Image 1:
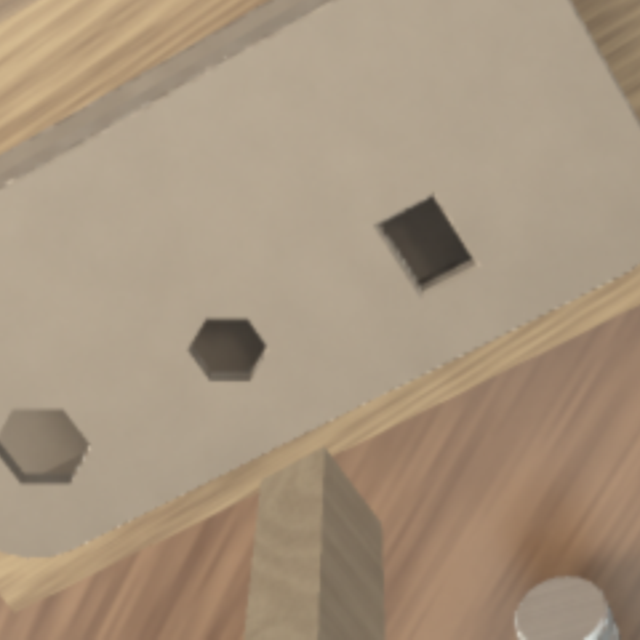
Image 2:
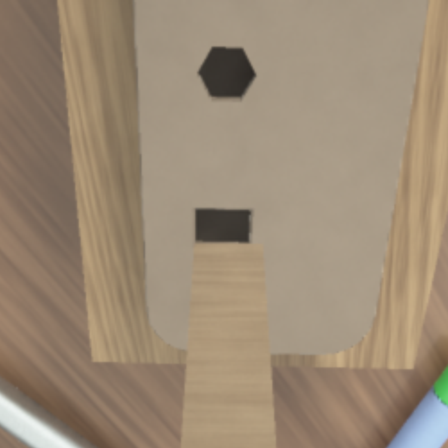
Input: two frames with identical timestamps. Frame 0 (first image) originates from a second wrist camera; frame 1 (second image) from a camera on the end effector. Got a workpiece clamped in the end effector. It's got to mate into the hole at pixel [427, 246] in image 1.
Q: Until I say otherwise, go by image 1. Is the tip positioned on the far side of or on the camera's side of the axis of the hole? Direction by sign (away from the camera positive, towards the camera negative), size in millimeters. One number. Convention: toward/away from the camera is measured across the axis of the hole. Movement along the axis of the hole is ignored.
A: 6
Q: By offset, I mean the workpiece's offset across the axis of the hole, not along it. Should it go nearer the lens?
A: Yes
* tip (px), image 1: [321, 500]
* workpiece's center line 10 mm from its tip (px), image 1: [319, 569]
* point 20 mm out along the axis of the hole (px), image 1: [437, 325]
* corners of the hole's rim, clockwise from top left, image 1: [378, 226], [433, 197], [476, 265], [422, 294]
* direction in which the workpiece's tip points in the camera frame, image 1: [0.03, -0.29, 0.96]
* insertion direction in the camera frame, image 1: [0.03, -0.29, 0.96]
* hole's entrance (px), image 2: [222, 228]
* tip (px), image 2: [228, 264]
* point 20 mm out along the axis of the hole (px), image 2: [222, 275]
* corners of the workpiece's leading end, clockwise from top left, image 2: [194, 242], [262, 242], [261, 284], [195, 284]
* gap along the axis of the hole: 43 mm
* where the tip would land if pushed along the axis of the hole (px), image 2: [228, 161]
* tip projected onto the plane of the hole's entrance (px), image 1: [329, 291]
